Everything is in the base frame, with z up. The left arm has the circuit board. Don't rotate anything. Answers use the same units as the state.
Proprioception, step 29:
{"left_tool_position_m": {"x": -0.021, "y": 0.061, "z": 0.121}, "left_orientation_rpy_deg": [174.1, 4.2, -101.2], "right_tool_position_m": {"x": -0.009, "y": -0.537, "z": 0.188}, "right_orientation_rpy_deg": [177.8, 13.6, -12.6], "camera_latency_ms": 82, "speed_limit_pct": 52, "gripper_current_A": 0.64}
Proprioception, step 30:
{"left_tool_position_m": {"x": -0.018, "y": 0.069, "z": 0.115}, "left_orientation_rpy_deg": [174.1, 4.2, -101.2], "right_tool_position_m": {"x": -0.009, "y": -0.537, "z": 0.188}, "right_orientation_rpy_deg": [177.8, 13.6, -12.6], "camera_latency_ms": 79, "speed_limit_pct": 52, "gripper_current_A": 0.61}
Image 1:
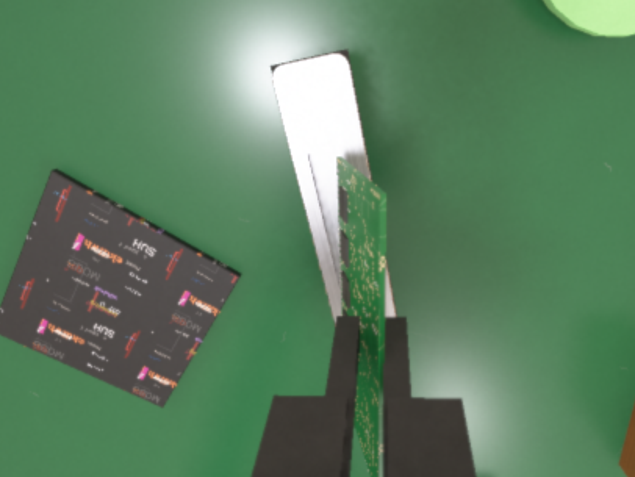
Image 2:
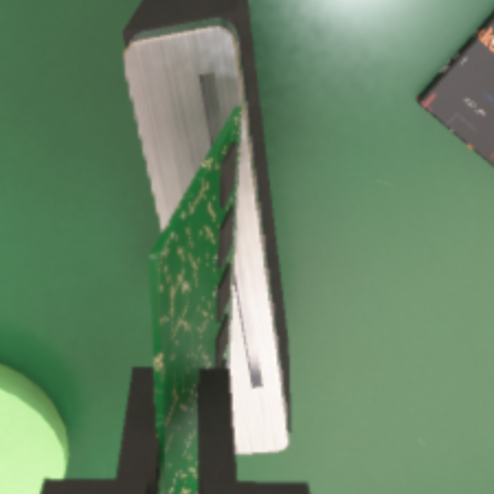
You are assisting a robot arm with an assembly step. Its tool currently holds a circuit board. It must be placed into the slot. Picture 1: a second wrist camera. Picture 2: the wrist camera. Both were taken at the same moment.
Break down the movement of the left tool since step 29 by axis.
{"x": 0.003, "y": 0.008, "z": -0.006}

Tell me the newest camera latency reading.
79 ms

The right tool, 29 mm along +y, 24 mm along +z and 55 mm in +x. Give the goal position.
{"x": 0.046, "y": -0.508, "z": 0.212}
